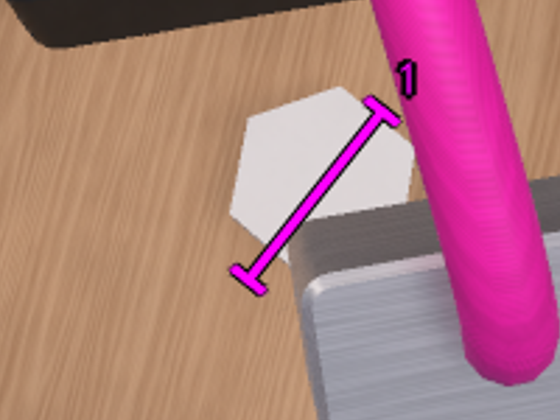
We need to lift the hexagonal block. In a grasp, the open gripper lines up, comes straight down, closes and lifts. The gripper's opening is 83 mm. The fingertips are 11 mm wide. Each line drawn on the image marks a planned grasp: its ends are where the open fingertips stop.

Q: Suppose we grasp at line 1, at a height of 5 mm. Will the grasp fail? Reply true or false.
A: false
